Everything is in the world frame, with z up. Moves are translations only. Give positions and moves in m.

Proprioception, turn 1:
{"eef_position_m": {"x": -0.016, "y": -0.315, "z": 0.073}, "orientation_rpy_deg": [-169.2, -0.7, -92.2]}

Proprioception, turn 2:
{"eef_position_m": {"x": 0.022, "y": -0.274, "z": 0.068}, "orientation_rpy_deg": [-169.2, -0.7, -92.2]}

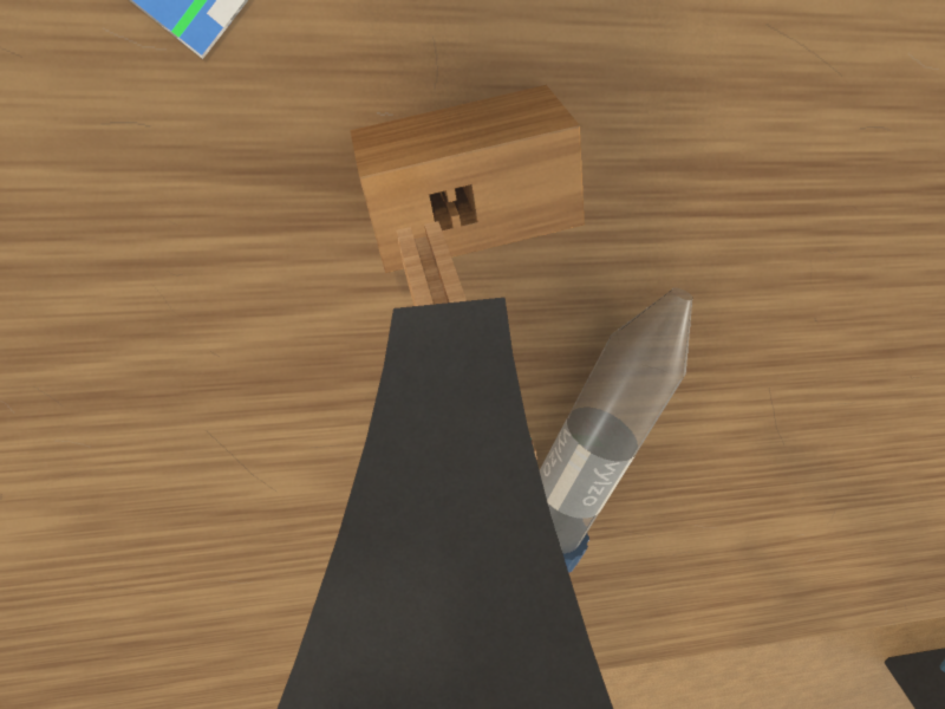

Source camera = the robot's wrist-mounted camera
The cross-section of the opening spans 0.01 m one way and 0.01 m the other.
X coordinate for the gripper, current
0.022 m
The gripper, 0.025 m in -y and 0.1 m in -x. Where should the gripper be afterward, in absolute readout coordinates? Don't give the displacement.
{"x": -0.078, "y": -0.299, "z": 0.068}
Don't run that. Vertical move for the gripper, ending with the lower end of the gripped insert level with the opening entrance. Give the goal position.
{"x": 0.022, "y": -0.274, "z": 0.053}
